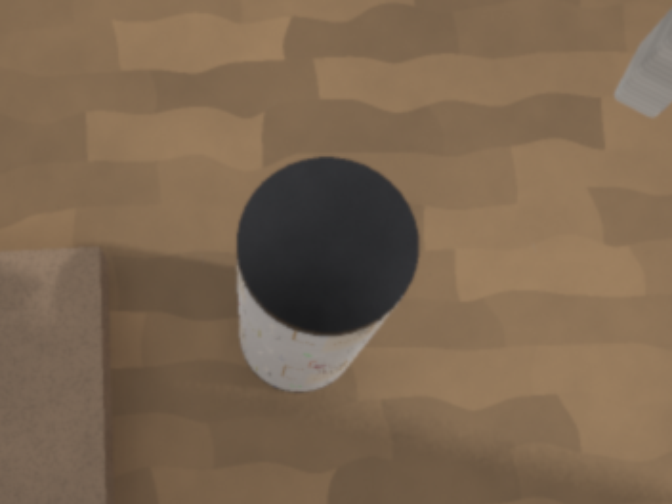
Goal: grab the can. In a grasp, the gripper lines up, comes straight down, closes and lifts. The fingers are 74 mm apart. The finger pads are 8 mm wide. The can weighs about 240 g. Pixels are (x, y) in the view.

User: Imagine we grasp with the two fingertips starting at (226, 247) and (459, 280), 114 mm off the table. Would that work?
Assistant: Yes
